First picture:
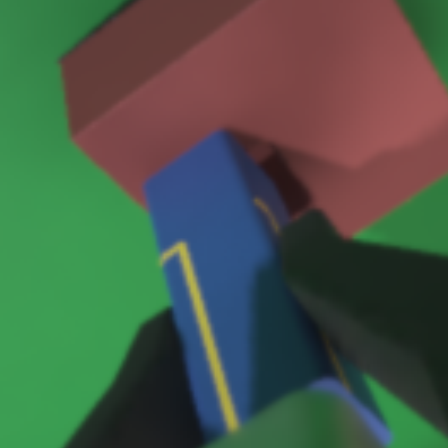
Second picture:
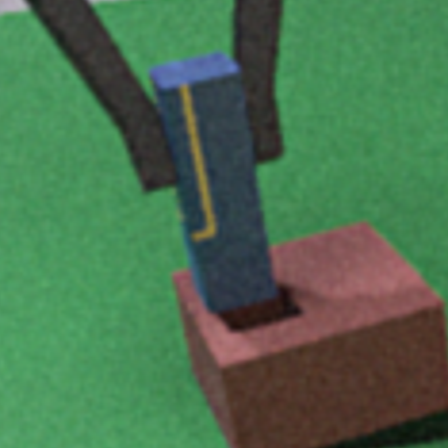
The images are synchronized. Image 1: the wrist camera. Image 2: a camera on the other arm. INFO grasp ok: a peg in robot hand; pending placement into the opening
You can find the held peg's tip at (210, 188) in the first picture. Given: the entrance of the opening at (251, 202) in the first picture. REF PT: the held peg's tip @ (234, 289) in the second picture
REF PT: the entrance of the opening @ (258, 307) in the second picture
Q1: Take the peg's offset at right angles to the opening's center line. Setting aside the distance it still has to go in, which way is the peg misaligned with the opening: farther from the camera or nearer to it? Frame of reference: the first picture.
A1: Nearer
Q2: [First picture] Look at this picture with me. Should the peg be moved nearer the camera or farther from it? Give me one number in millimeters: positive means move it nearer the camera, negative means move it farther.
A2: -8.8 mm
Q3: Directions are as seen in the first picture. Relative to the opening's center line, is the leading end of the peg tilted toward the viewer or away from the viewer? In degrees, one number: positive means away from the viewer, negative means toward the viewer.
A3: 0
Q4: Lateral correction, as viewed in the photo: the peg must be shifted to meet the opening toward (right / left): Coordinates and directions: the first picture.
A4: Right
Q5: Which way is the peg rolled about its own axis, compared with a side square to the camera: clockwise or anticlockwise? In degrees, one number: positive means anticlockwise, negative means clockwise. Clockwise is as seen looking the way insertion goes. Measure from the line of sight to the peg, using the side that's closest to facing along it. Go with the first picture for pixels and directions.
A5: 19
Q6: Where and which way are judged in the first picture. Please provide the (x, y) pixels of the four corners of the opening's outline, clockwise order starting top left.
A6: (180, 200), (265, 140), (317, 203), (238, 257)
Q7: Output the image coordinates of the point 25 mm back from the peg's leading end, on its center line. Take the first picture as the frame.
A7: (237, 263)
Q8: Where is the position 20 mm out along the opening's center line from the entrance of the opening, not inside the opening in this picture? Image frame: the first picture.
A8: (275, 259)
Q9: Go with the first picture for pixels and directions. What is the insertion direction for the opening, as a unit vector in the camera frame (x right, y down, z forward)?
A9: [-0.24, -0.59, 0.77]
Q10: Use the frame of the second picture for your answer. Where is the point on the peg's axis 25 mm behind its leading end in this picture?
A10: (220, 213)
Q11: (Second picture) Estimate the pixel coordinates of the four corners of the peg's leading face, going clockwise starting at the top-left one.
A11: (192, 284), (259, 266), (279, 295), (208, 314)
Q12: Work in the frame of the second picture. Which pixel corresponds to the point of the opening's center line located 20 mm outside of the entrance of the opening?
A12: (247, 245)
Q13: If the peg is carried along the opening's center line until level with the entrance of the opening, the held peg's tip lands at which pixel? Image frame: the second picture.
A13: (235, 295)
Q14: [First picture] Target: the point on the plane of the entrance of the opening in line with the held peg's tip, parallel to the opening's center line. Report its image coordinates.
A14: (208, 183)
